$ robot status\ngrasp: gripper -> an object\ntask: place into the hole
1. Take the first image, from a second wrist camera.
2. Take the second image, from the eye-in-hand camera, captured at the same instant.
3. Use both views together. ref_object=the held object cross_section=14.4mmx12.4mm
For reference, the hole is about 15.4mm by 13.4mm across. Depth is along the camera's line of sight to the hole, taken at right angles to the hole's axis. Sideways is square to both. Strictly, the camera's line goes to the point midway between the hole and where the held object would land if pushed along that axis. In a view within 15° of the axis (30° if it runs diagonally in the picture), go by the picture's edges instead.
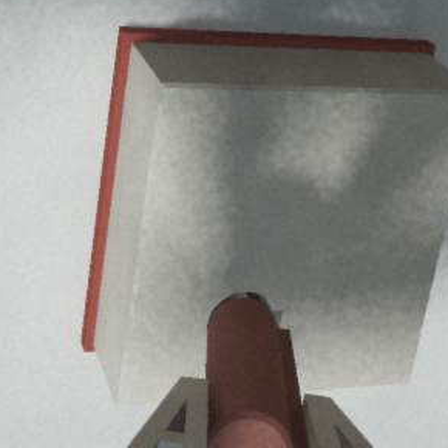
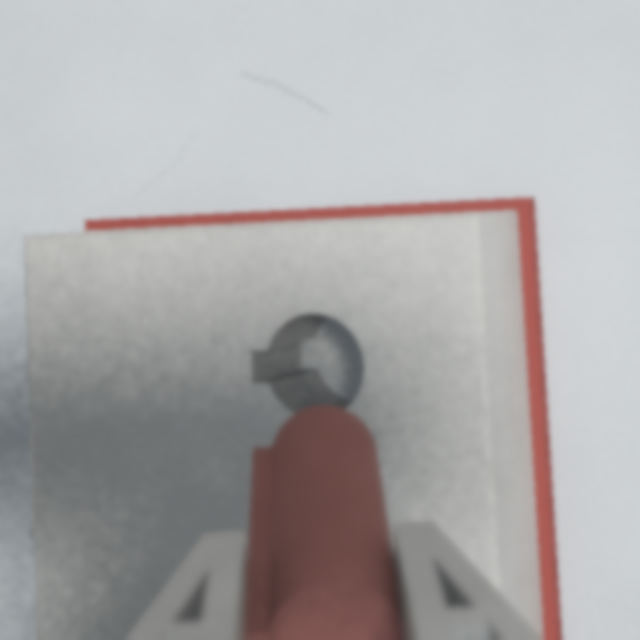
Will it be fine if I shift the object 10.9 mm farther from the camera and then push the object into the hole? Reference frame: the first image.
Not yet. Swing the object's tail end 9° right and 22° farther from the camera, pivoting on its tip. Turn it 2° counterclockwise, as seen from its tail end. Then make that move, and slide it straight in.
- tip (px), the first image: (242, 330)
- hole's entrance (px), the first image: (240, 321)
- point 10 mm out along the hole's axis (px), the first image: (257, 351)
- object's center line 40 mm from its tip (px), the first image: (246, 429)
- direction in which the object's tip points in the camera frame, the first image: [0.00, -0.12, 0.99]
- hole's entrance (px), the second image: (314, 366)
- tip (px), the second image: (323, 454)
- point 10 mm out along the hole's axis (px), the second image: (286, 374)
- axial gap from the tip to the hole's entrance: 15.7 mm
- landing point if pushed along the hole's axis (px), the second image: (365, 435)
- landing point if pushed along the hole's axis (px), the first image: (215, 283)
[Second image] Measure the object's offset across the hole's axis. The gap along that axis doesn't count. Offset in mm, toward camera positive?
3.4 mm
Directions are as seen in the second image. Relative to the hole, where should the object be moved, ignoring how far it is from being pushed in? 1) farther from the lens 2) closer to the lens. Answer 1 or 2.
1
